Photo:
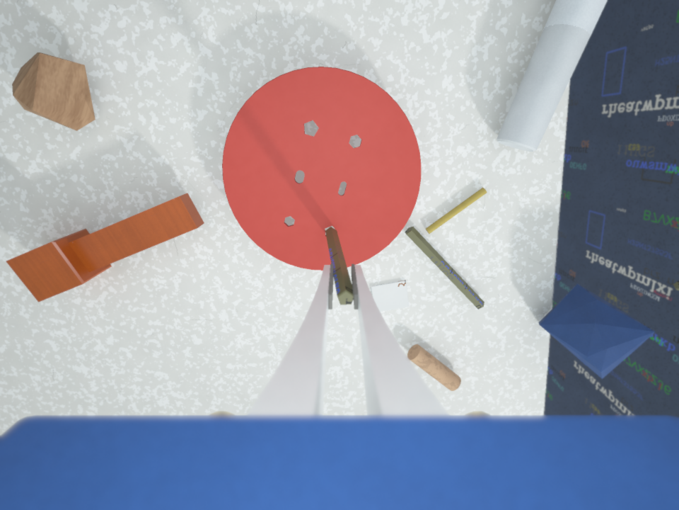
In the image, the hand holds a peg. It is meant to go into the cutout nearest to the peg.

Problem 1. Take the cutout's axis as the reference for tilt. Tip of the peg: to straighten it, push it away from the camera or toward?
Away

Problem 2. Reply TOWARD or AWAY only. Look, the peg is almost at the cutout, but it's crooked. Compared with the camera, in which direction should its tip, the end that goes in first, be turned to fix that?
AWAY

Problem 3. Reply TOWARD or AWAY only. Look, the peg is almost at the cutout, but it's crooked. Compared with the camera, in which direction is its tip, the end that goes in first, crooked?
TOWARD

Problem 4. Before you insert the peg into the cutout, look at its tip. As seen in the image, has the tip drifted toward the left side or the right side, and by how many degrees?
The left side, 3.8 degrees

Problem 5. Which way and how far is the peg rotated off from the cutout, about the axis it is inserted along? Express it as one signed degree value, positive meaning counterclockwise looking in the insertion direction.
+15.3°

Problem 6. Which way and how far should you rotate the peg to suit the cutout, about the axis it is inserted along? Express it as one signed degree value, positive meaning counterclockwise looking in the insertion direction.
-15.3°

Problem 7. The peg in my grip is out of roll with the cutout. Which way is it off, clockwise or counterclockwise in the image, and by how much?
Counterclockwise, by 15.3°.
